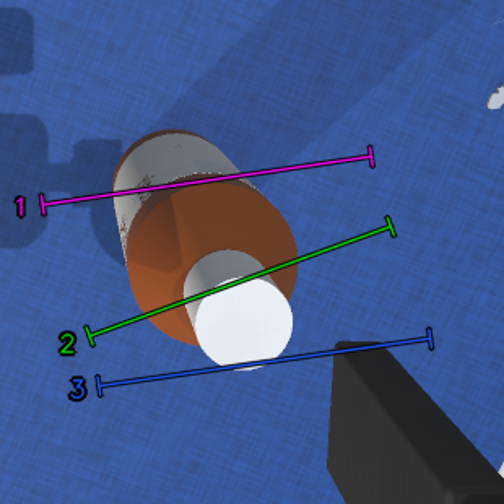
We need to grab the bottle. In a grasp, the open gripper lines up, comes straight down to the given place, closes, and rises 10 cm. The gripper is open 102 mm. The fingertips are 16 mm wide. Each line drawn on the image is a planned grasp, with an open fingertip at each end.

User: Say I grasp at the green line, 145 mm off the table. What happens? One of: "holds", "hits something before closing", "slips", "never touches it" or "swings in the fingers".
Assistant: holds
